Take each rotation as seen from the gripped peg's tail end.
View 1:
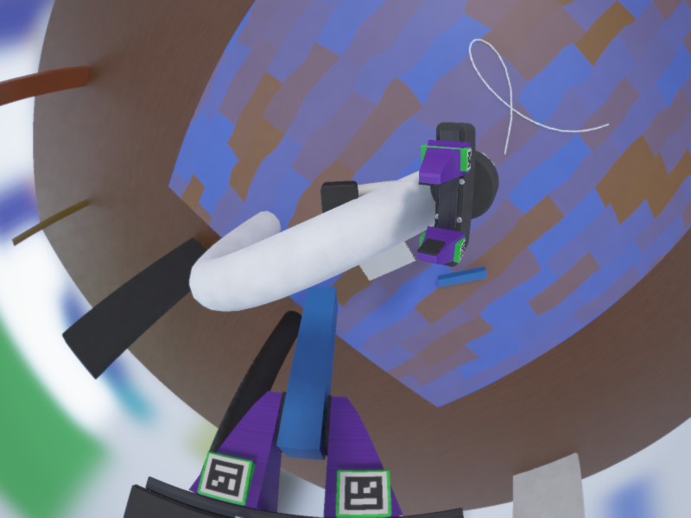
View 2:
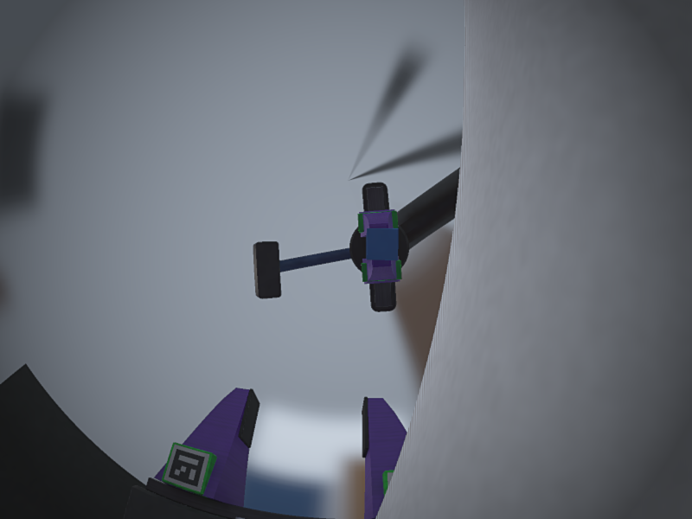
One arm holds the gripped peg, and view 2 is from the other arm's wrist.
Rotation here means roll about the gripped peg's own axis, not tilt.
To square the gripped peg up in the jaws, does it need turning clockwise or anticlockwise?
Clockwise
